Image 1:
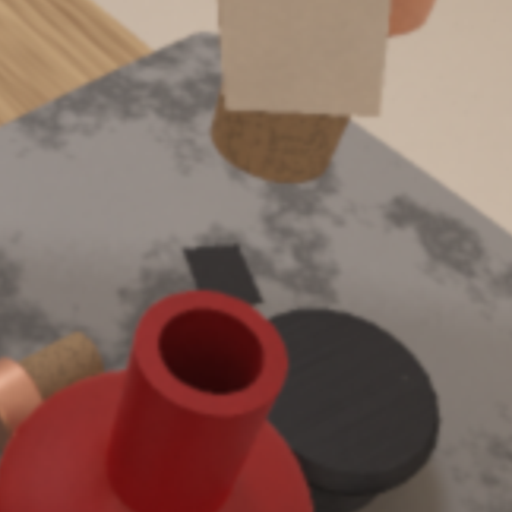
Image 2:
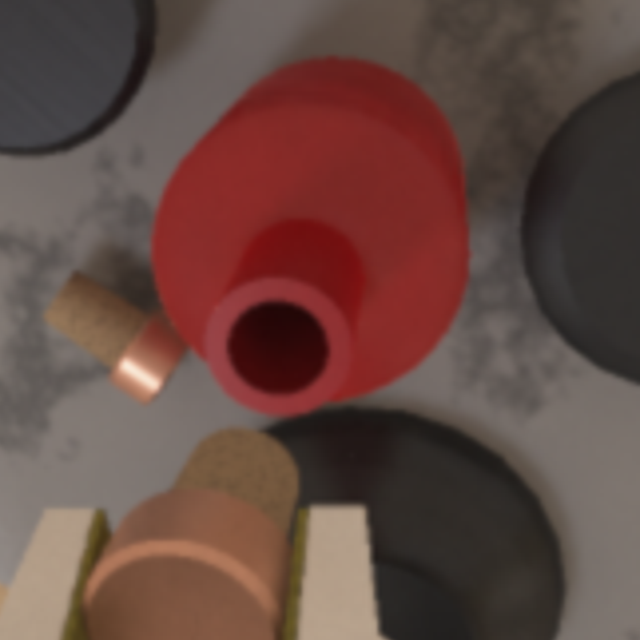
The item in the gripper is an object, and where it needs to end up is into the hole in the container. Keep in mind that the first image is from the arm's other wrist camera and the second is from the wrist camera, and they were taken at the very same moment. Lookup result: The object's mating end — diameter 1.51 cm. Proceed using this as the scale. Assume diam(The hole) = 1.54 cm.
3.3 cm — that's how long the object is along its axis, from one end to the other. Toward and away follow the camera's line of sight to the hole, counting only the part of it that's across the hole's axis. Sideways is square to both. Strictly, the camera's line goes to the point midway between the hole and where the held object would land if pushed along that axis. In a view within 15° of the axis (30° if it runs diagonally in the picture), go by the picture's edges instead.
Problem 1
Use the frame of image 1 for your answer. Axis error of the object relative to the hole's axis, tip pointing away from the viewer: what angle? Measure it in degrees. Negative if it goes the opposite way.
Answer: -3
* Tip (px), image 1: (270, 144)
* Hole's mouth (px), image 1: (211, 350)
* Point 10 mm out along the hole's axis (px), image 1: (228, 304)
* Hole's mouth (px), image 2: (277, 348)
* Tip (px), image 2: (242, 479)
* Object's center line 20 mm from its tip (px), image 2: (206, 568)
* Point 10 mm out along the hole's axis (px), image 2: (269, 375)
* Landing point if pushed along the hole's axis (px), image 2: (279, 359)
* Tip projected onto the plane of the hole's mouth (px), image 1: (199, 347)

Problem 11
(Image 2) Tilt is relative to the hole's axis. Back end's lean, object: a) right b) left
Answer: b

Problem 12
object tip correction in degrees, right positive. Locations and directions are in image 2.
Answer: -3
